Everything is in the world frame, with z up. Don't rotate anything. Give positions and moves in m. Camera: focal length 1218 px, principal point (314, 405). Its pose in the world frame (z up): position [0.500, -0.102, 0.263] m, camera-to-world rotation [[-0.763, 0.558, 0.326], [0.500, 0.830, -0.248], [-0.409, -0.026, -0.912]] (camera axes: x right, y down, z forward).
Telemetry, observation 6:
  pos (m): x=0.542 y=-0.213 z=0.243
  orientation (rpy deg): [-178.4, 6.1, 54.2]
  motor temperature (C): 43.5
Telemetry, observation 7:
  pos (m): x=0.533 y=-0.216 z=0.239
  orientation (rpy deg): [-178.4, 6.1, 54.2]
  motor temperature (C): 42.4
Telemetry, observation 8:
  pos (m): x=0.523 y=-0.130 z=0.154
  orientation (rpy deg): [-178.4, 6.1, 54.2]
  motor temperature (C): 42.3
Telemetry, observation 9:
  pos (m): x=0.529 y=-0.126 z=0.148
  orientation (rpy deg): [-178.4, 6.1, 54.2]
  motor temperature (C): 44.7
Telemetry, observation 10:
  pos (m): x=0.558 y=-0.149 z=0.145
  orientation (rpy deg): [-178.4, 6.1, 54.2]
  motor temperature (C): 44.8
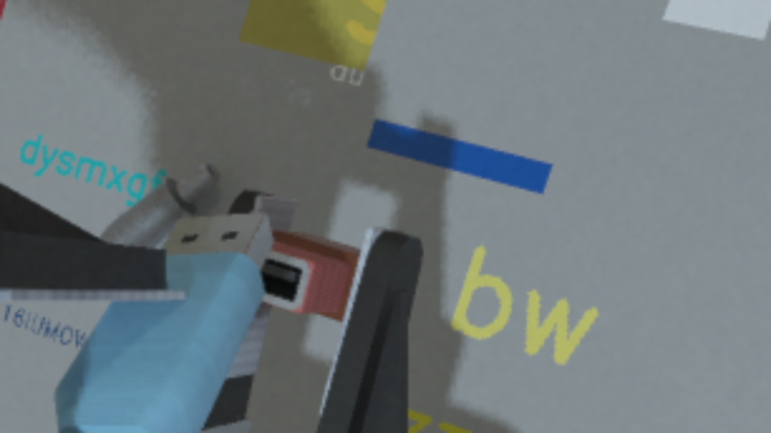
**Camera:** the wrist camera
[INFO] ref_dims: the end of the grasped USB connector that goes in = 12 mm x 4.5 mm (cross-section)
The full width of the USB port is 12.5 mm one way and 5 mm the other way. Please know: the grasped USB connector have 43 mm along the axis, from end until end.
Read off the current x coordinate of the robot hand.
0.558
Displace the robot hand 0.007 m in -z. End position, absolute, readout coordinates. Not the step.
x=0.558 y=-0.149 z=0.138
